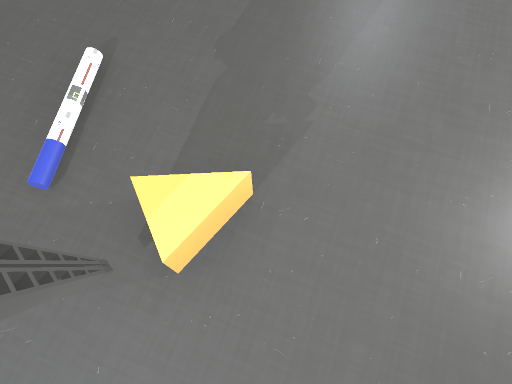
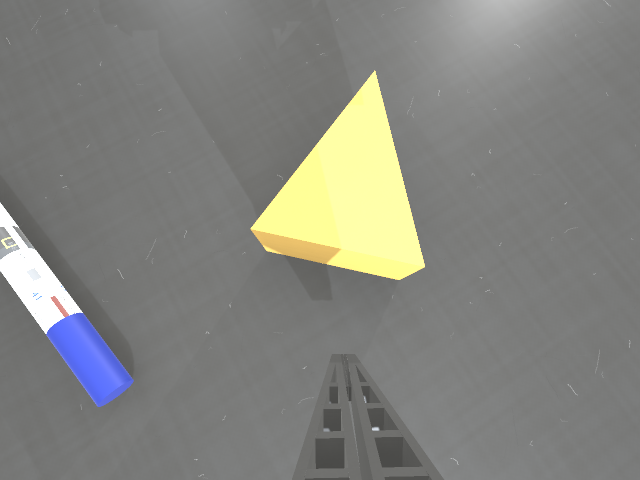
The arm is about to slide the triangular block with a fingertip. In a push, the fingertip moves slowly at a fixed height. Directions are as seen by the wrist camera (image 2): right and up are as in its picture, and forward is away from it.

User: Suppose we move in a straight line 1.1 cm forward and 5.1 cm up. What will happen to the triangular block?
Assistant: It slides along with almost no turn.

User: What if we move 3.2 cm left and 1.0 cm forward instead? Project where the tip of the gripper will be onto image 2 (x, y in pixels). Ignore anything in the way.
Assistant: (271, 353)

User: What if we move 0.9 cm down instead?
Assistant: (343, 381)

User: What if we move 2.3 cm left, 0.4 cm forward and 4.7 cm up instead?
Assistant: (289, 249)

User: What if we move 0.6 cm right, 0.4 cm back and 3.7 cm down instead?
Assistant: (357, 455)

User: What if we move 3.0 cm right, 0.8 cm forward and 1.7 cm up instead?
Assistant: (409, 316)
